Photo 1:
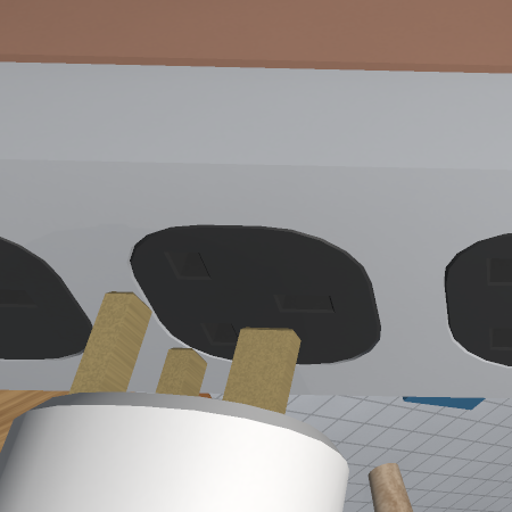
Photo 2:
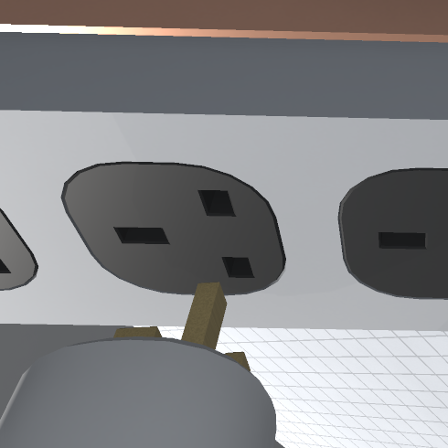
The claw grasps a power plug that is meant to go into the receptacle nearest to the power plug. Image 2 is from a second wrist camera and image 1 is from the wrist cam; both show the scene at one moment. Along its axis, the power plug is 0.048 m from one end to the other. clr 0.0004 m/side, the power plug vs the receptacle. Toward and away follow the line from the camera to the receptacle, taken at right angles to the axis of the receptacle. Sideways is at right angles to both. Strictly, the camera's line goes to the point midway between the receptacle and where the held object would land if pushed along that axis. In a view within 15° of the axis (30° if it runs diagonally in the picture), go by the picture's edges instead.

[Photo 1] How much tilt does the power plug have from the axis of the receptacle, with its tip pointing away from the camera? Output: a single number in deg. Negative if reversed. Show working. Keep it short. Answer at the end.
Tip at (223, 330)
20 mm back along its center line: (184, 470)
If it were straight, that would be at (183, 464)
The difference has a component of 8.5 px away from the camera
At about 2.76 px/mm, that's 8.5 / 2.76 = 3.1 mm
Its rear end leans asin(3.1 / 20) = 9° that way, so its tip points toward the camera
Answer: -9

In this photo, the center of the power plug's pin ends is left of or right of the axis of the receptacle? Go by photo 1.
left

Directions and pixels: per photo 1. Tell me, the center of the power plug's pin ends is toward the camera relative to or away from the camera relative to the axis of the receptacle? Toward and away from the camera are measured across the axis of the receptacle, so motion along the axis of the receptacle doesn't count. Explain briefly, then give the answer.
Photo 1: tip at (223, 330), receptacle at (260, 303)
Photo 2: tip at (178, 329), receptacle at (180, 236)
Let g be the gap along the axis, d the offset away from photo 1's camera, and s the offset to the right in photo 1
s ≈ -4.5 mm
In photo 1 it looks 4.9 mm out along the axis: 0.87 g + 0.49 d + 0.01 s = 4.9
In photo 2 it looks 17.6 mm out along the axis: 0.85 g - 0.53 d + 0.02 s = 17.6
Solving: g = 12.9 mm, d = -12.7 mm
Answer: toward

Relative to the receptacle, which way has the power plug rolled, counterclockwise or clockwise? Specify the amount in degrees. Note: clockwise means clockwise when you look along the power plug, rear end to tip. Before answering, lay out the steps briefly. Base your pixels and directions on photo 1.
Across its tip, its midline runs from (149, 327) to (298, 332)
Matched to the receptacle, that would run from (147, 326) to (299, 334)
So it's rolled about 4° counterclockwise
Answer: counterclockwise, 4°
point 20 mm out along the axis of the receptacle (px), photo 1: (230, 415)
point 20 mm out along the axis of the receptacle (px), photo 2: (150, 330)
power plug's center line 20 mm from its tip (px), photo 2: (148, 425)
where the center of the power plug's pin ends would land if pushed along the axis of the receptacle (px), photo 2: (194, 273)
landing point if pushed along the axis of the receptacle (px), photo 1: (244, 258)
